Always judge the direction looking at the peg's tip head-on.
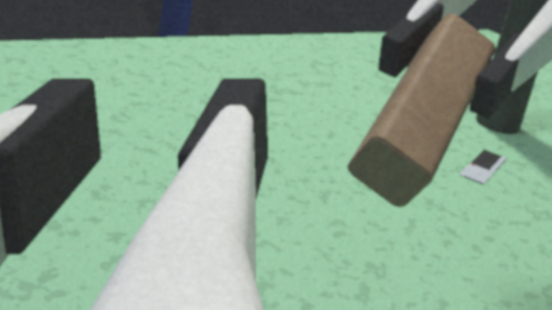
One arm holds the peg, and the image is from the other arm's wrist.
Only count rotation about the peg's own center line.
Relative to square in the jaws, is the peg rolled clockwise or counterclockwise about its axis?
clockwise
